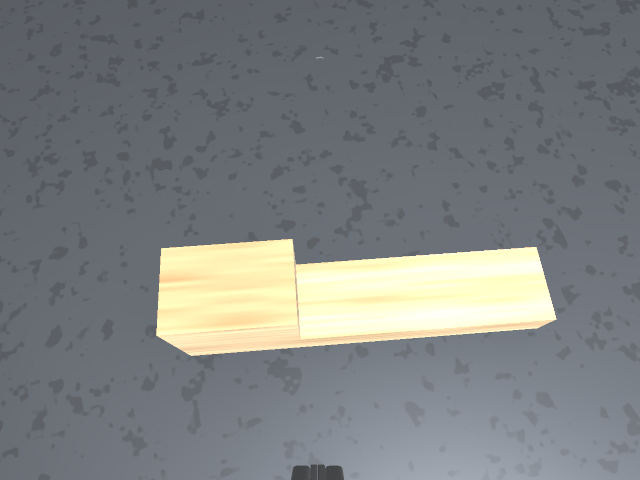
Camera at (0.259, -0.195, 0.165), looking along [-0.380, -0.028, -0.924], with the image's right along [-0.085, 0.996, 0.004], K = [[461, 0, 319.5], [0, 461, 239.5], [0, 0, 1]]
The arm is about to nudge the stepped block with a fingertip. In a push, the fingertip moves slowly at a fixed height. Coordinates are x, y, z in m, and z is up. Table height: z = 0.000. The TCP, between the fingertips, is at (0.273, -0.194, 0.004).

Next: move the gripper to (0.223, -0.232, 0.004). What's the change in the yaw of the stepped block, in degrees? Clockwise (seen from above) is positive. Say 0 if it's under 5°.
16
